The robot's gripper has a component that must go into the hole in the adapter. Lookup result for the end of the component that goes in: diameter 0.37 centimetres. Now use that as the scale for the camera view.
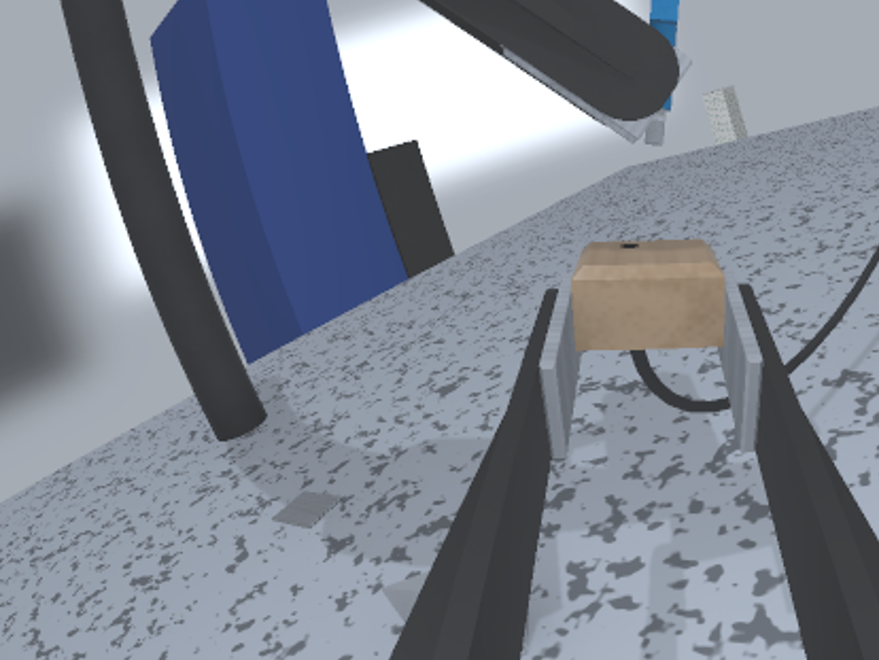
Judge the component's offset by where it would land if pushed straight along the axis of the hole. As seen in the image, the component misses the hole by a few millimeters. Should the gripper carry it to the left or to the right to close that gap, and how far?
To the left, 5.3 mm

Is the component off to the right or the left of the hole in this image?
The right

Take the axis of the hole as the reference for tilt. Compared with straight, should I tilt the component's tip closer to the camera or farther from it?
Farther from the camera.

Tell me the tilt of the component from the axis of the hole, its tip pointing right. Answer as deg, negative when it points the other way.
-6

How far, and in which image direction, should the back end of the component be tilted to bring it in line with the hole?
6° to the left

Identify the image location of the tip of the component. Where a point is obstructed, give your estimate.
(653, 144)

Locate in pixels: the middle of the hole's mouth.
(629, 245)

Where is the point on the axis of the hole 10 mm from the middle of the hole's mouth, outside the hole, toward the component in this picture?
(628, 197)

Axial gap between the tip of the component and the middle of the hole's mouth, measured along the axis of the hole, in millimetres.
21.0 mm

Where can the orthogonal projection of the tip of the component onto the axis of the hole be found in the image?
(626, 143)

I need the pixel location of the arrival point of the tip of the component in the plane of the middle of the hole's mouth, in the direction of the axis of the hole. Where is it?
(656, 249)

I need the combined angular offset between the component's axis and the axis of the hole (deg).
12
